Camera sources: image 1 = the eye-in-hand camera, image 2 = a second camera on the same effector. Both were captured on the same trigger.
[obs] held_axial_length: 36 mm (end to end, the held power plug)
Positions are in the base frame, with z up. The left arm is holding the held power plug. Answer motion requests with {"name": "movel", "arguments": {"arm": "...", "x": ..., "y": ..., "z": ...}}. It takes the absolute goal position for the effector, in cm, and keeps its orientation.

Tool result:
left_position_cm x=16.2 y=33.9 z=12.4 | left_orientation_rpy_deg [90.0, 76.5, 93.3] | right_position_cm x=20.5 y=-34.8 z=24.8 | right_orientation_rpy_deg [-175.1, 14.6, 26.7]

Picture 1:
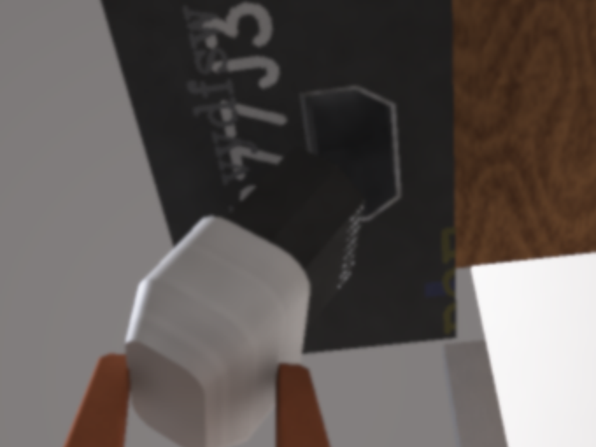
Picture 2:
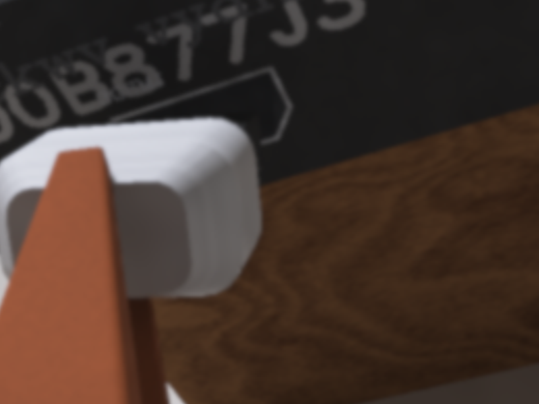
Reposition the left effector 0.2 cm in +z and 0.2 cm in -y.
{"name": "movel", "arguments": {"arm": "left", "x": 16.2, "y": 33.7, "z": 12.6}}
